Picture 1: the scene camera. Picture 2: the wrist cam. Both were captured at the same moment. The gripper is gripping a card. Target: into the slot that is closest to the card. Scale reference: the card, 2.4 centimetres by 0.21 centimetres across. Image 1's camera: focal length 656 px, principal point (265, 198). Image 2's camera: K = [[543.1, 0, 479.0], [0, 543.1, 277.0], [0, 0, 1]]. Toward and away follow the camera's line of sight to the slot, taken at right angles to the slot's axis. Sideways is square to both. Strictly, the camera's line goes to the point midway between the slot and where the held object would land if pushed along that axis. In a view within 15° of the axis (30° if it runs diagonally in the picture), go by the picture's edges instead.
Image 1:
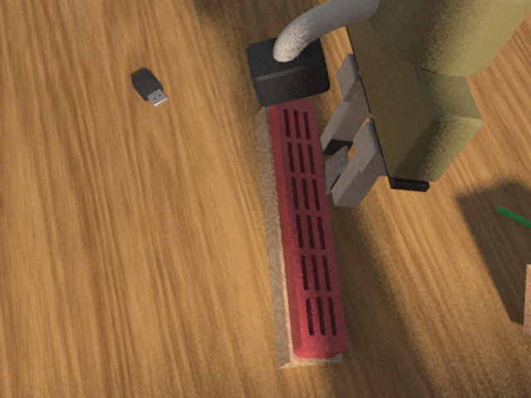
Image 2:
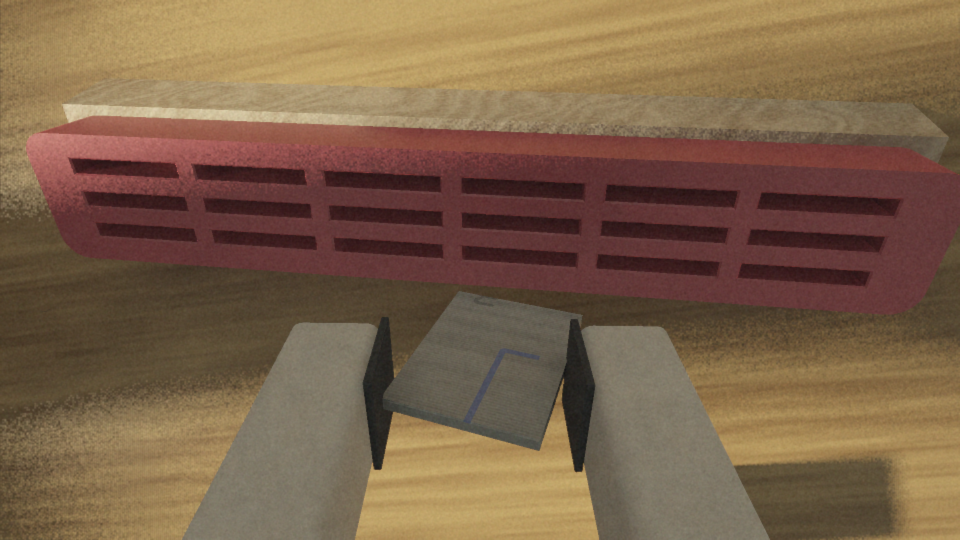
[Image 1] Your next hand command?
Tilt the card's back end 8° left and 9° away from the camera, pivoting on its leading end. Shift the card 1.0 mm right and 0.9 mm towards the camera. Then push it straight in.
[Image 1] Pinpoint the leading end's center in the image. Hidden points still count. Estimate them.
(326, 178)
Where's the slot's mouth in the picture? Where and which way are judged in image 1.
(316, 194)
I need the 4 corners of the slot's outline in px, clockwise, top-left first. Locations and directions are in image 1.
(312, 178), (316, 179), (320, 210), (316, 210)
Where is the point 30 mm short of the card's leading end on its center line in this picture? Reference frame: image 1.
(345, 164)
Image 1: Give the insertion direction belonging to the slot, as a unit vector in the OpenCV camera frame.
[-0.31, 0.47, 0.83]
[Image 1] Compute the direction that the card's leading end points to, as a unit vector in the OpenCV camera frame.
[-0.32, 0.28, 0.90]
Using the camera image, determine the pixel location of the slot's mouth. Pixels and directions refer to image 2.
(518, 257)
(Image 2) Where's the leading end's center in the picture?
(518, 306)
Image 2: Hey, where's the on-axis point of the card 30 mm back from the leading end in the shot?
(461, 414)
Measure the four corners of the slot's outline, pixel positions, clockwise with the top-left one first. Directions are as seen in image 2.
(461, 246), (577, 253), (575, 268), (462, 260)
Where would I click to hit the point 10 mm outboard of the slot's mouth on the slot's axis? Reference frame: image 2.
(515, 279)
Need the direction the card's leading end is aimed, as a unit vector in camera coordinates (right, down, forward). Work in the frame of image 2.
[0.33, -0.47, 0.82]
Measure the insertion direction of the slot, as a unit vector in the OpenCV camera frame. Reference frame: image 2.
[0.13, -0.50, 0.86]
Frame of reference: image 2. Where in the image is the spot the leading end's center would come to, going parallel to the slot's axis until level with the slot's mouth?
(524, 256)
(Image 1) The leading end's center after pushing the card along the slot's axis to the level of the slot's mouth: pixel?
(315, 192)
